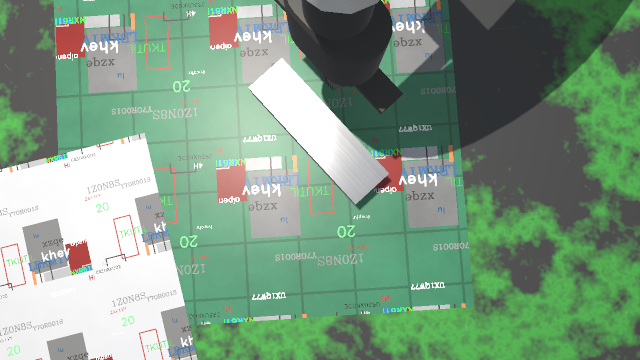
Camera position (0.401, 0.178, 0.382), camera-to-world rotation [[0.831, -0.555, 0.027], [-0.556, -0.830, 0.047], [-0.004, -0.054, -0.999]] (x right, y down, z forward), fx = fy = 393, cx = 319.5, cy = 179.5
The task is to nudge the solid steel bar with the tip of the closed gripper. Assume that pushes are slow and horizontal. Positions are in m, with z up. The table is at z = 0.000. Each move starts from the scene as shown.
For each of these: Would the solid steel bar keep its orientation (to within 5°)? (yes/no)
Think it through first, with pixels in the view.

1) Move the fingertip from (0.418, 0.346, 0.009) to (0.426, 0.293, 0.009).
Center of mass: (318, 132)
Path: (239, 46) to (276, 87)
The line of the push goes through the center of mass.
That leaves almost no lever to turn it.
Answer: yes

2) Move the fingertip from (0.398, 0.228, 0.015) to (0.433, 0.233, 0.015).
Center of mass: (318, 132)
Path: (288, 159) to (316, 133)
The line of the push goes through the center of mass.
That leaves almost no lever to turn it.
Answer: yes

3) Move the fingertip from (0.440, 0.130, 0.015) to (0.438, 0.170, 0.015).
Center of mass: (318, 132)
Path: (385, 220) to (359, 186)
The line of the push goes through the center of mass.
That leaves almost no lever to turn it.
Answer: yes

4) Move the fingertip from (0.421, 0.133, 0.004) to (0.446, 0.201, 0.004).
Center of mass: (318, 132)
Path: (364, 228) to (347, 155)
Looking along the push, its line passes 0.022 m right of the center of mass.
Pushing on the right turns it counterclockwise.
Answer: no

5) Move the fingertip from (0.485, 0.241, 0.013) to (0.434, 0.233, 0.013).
Center of mass: (318, 132)
Path: (358, 96) to (317, 132)
The line of the push goes through the center of mass.
That leaves almost no lever to turn it.
Answer: yes

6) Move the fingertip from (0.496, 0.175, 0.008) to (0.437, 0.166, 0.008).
Center of mass: (318, 132)
Path: (405, 148) to (360, 190)
Looking along the push, its line passes 0.067 m left of the center of mass.
Pushing on the left turns it clockwise.
Answer: no
